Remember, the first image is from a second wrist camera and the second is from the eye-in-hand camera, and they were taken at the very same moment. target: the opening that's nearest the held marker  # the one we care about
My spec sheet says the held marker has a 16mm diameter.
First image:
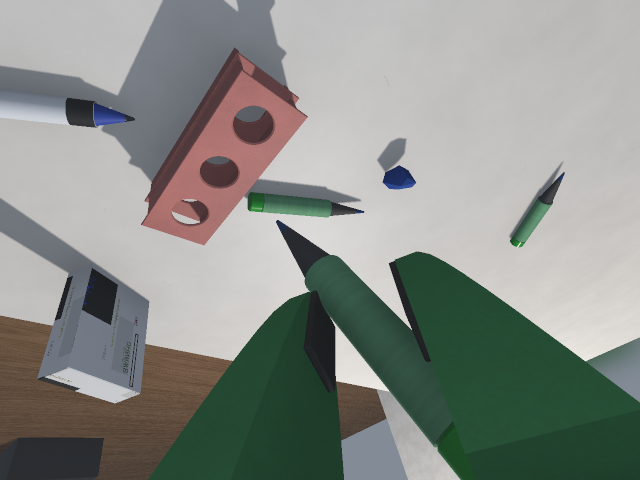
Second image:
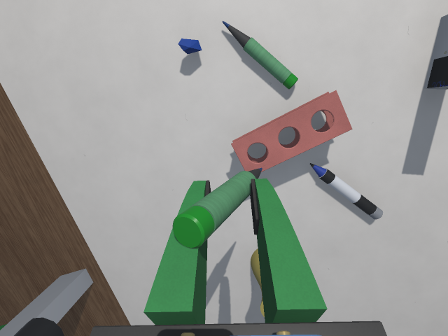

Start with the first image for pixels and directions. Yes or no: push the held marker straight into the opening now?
No. Tilt the held marker's back end 18° to the left and 7° away from the viewer, pivoting on its leading end. Then guide it straight in.
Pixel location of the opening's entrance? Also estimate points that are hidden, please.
(253, 125)
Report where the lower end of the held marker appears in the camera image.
(277, 221)
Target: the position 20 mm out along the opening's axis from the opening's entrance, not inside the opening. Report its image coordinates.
(258, 144)
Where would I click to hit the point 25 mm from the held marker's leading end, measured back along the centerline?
(306, 253)
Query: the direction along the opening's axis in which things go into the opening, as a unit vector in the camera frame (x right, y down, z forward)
[-0.24, -0.72, 0.65]
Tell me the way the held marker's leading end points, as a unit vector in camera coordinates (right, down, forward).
[-0.53, -0.53, 0.66]
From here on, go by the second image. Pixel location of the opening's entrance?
(257, 153)
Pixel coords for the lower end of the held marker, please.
(261, 168)
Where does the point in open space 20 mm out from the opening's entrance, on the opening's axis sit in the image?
(258, 156)
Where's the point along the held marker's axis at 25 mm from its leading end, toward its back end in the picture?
(251, 177)
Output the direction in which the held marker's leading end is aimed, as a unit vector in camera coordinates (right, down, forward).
[0.42, -0.24, 0.87]
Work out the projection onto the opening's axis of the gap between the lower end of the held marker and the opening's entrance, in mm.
79.1
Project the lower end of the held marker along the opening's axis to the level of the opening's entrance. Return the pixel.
(257, 151)
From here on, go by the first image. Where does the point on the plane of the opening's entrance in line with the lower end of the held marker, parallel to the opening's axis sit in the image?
(255, 128)
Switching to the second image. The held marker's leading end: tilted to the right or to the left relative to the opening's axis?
right
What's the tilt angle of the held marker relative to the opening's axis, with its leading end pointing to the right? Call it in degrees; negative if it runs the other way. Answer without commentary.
19
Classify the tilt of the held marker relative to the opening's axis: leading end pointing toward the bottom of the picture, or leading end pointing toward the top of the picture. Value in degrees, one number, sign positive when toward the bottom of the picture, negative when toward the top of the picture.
-1
